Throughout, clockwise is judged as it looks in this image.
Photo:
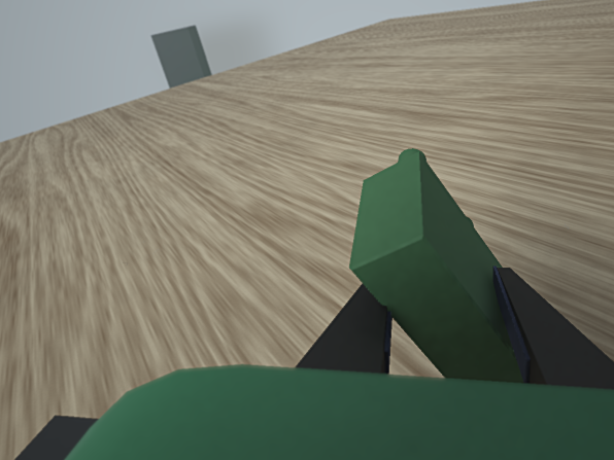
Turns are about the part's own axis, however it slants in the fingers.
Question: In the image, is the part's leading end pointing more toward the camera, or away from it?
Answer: away

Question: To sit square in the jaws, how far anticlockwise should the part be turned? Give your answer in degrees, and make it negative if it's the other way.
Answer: -32

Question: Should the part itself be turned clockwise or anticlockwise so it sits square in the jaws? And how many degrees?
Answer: 32° clockwise
